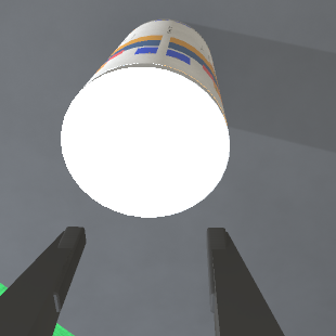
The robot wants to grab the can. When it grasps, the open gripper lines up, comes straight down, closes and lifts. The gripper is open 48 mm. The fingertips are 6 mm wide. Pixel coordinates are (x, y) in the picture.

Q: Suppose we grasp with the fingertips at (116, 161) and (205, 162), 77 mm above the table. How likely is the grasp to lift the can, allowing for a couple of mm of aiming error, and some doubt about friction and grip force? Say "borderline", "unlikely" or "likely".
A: unlikely
